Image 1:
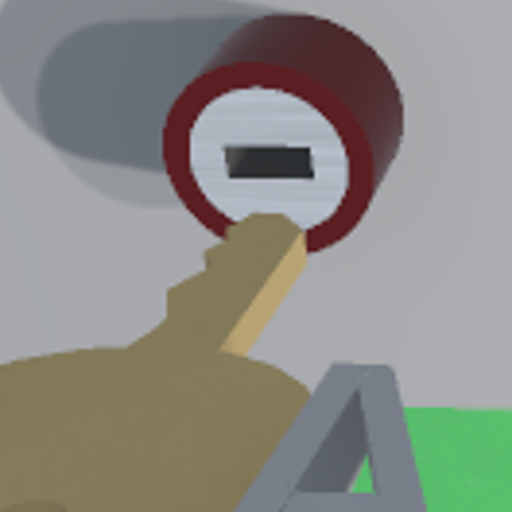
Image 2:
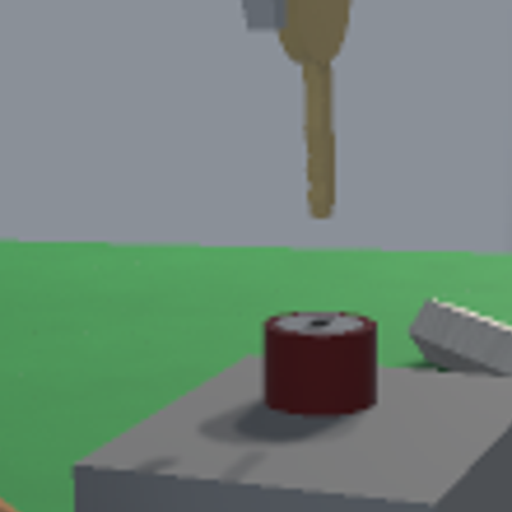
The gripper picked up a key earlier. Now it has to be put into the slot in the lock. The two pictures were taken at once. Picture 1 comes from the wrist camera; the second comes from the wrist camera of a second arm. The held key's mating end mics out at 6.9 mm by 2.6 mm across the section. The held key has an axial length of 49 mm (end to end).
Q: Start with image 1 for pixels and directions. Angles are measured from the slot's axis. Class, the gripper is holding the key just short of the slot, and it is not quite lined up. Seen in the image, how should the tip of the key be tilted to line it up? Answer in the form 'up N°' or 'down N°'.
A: up 2°
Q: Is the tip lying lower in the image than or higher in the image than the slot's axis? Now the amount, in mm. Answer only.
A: 1.2 mm higher
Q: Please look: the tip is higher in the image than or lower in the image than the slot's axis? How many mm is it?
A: 1.2 mm higher
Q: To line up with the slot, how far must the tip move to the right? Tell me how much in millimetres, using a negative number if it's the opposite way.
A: -4.4
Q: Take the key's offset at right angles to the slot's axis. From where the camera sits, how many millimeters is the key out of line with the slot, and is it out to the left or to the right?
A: 4.4 mm, to the right
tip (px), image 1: [270, 229]
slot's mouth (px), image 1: [269, 162]
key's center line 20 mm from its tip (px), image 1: [181, 348]
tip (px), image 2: [321, 216]
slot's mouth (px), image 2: [319, 323]
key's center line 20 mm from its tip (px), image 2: [316, 85]
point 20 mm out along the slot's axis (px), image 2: [320, 192]
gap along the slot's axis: 15.6 mm
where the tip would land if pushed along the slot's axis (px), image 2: [320, 317]
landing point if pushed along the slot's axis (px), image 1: [320, 148]
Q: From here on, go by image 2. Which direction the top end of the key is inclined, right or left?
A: It is inclined to the left.
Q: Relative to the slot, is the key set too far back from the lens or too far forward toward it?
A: Too far back from the lens, 4.5 mm.
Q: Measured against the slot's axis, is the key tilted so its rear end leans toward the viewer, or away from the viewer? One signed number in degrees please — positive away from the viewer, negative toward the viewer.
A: -1
